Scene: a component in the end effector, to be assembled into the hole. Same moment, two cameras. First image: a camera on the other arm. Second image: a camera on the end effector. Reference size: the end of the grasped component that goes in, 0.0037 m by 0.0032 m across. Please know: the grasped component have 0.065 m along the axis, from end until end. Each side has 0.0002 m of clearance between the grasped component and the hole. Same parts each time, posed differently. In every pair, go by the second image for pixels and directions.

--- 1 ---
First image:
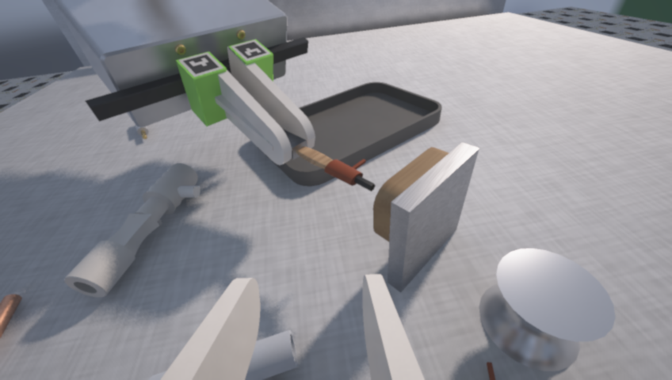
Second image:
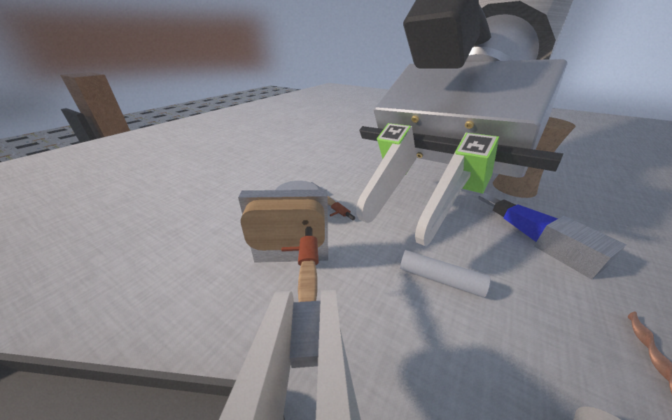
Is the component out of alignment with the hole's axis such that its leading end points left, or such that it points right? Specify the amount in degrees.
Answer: left, 2°
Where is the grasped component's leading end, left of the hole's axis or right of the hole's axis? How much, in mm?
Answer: right, 2 mm

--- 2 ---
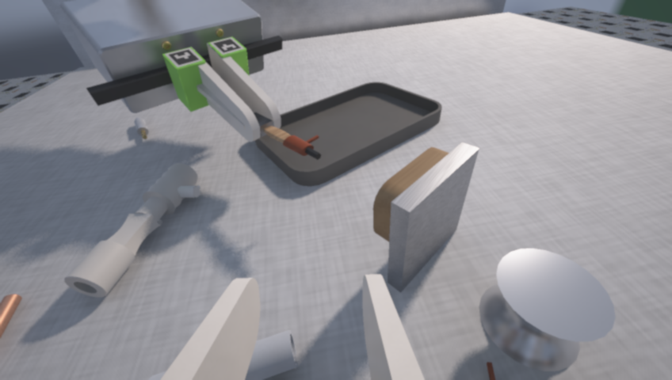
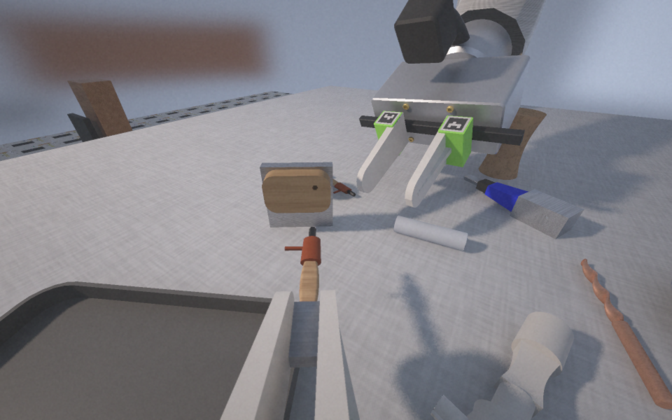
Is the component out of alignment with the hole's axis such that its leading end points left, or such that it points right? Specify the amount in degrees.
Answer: 0°
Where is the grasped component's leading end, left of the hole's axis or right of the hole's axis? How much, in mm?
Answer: 0 mm
